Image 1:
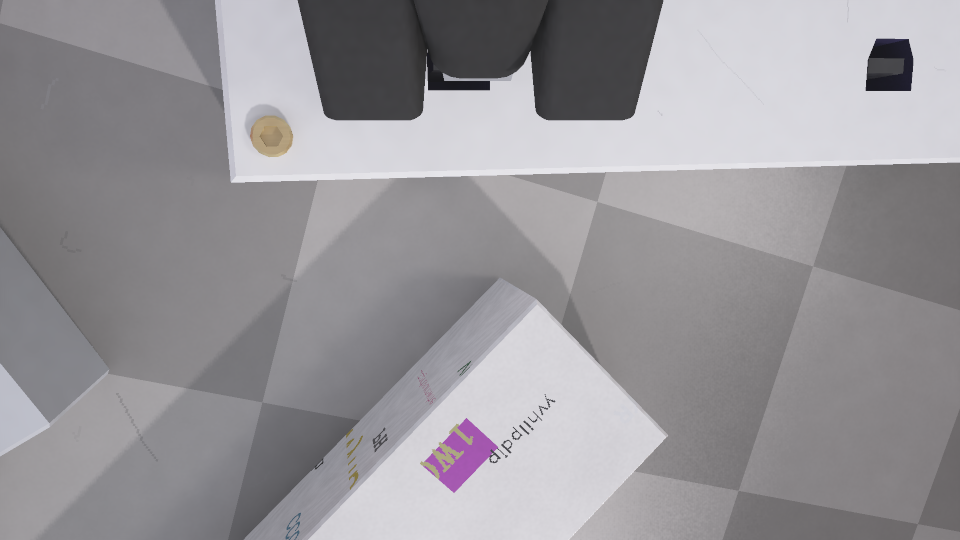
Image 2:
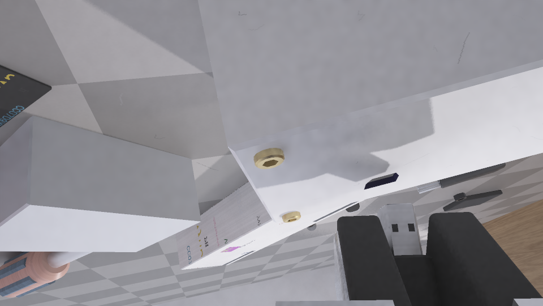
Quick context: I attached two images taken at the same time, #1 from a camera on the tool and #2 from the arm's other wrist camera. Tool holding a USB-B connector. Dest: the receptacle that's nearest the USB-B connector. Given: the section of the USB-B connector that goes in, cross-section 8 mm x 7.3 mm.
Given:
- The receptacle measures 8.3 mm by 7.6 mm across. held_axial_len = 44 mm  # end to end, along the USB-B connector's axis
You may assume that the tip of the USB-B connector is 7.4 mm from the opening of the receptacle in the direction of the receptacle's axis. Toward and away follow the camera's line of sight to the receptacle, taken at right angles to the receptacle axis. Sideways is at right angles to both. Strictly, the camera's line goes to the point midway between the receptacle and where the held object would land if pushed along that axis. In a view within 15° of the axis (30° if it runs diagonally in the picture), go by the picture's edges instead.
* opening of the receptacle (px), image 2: [381, 180]
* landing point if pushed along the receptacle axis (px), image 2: [385, 179]
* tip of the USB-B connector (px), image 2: [396, 208]
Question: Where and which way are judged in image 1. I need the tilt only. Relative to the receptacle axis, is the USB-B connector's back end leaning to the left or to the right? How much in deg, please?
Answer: 12.5° left
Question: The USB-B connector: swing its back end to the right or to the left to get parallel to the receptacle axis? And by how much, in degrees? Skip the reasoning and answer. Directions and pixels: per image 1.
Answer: 12.5° right
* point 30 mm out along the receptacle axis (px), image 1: [527, 1]
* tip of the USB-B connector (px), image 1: [477, 49]
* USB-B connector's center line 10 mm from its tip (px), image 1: [478, 25]
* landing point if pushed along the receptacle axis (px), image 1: [465, 60]
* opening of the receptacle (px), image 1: [458, 60]
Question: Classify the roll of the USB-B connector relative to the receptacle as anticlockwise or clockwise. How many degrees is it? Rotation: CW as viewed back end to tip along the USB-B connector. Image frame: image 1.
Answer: 1.9° clockwise
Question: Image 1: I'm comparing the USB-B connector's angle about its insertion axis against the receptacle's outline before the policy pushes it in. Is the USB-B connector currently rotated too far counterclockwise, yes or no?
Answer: No.
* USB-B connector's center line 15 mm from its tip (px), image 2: [406, 273]
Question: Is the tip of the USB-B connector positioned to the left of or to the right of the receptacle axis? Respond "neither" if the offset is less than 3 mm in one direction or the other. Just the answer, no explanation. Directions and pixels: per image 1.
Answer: neither
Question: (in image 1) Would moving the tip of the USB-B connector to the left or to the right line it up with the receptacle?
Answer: left
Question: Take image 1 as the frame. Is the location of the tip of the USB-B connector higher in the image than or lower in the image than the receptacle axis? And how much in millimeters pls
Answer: 0.1 mm higher
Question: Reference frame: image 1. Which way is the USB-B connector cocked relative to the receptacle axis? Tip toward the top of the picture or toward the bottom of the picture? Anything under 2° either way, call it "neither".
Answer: down
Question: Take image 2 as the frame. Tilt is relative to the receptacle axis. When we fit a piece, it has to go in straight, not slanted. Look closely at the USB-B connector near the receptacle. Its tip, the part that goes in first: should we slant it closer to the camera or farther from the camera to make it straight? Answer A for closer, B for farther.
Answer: A
